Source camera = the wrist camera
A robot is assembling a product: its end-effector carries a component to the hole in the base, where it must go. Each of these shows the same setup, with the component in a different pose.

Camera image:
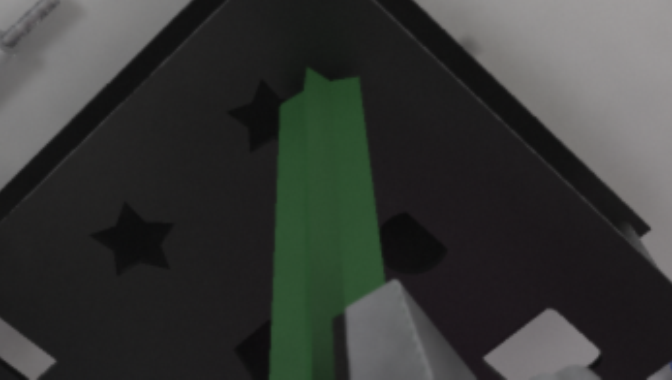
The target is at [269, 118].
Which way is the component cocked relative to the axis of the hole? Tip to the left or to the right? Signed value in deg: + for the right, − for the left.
-1
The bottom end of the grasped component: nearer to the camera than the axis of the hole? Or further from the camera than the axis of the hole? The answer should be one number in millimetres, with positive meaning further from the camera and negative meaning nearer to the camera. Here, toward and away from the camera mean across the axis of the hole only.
-6

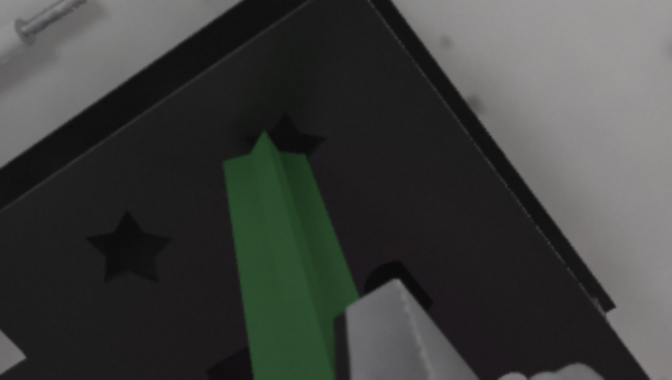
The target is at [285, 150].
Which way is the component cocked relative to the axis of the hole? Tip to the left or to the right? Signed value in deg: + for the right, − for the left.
-10
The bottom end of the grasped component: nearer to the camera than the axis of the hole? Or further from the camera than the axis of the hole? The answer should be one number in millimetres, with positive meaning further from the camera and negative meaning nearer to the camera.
2

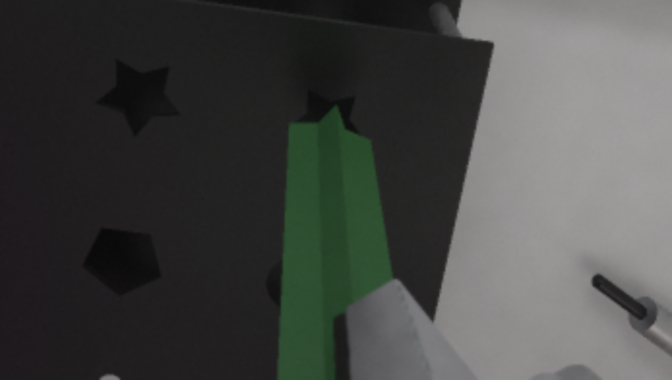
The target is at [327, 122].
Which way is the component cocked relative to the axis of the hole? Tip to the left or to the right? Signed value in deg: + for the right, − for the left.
0
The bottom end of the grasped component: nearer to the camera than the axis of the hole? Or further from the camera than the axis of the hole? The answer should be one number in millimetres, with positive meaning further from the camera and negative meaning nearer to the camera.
-3

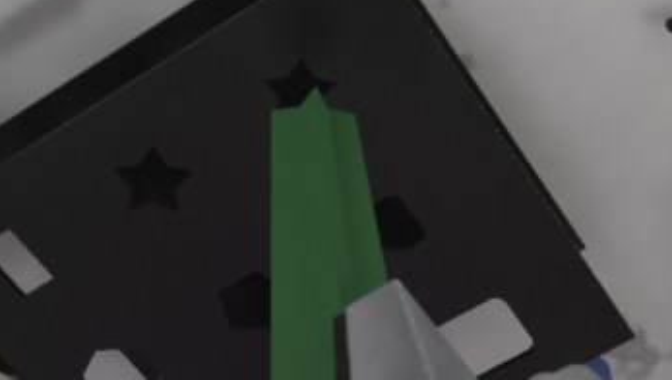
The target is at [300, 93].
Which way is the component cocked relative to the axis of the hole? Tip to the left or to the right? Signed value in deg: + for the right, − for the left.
-1
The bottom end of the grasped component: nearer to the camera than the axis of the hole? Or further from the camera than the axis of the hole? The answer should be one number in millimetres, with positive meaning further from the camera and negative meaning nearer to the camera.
-4

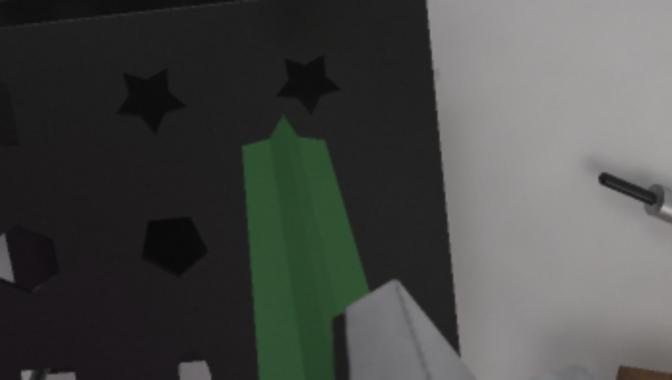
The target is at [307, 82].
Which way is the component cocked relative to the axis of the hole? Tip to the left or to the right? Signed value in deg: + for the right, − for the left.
-8
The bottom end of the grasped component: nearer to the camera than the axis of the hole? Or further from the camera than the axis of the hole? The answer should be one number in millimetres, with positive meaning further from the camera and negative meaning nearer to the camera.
-2

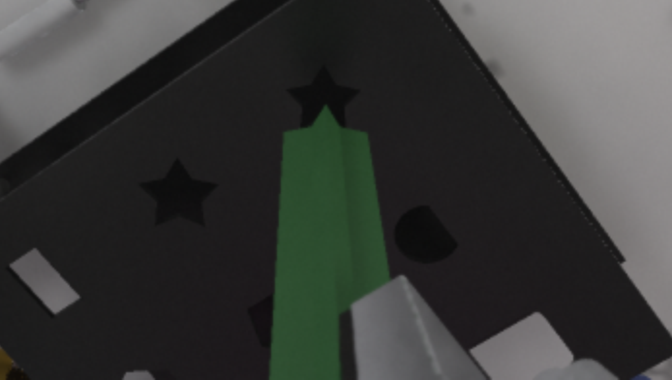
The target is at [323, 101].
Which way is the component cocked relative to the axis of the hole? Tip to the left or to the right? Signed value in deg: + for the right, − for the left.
0
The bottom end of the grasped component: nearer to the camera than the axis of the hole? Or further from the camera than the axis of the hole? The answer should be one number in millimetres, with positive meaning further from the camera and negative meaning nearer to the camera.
0

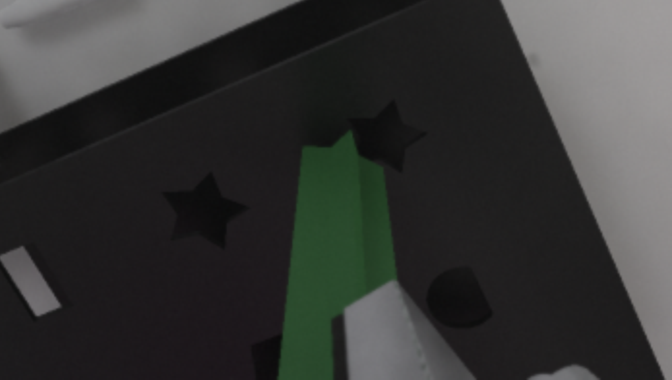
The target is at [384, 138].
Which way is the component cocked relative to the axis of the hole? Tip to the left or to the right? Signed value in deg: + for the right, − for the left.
2
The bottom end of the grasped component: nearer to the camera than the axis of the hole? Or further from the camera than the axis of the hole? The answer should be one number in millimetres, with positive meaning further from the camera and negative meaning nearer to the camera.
4

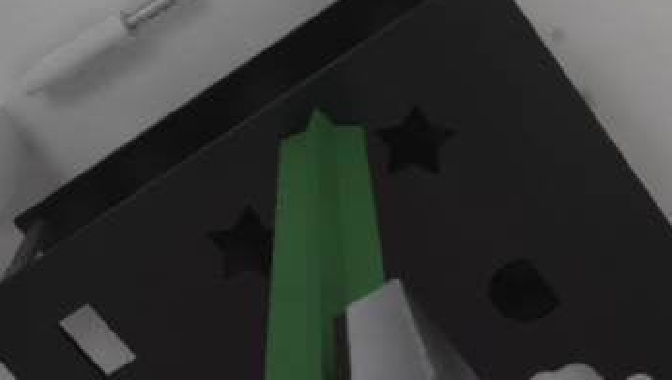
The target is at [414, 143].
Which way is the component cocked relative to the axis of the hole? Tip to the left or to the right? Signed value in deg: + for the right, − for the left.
0
